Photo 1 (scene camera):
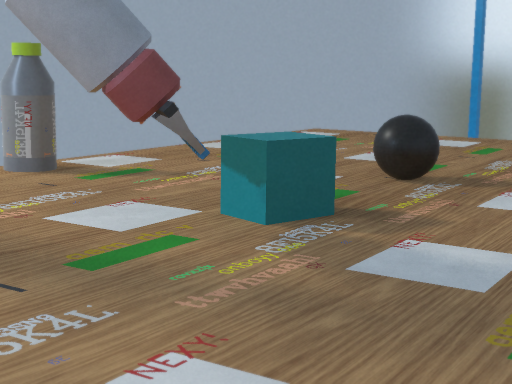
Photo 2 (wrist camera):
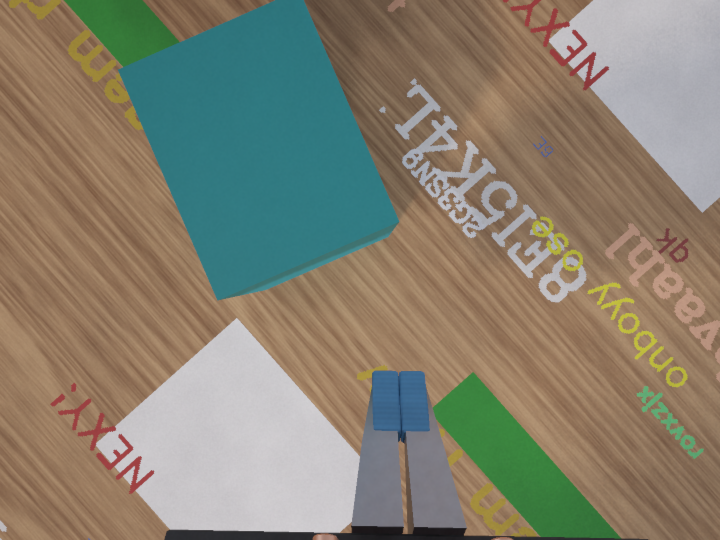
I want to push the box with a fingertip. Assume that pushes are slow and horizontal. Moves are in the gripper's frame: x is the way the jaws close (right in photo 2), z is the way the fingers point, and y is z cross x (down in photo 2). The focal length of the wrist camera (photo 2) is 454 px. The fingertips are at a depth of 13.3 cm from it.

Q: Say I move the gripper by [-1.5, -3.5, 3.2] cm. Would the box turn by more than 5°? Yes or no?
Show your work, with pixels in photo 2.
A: The push goes from [397, 377] to [349, 214].
In photo 2, it goes mostly up.
The center of mass is at [279, 169]. Projected to the push's height, it's at [265, 154].
The push's line passes right of the center of mass.
Pushing up, right of the center of mass, turns it counterclockwise.
Answer: Yes
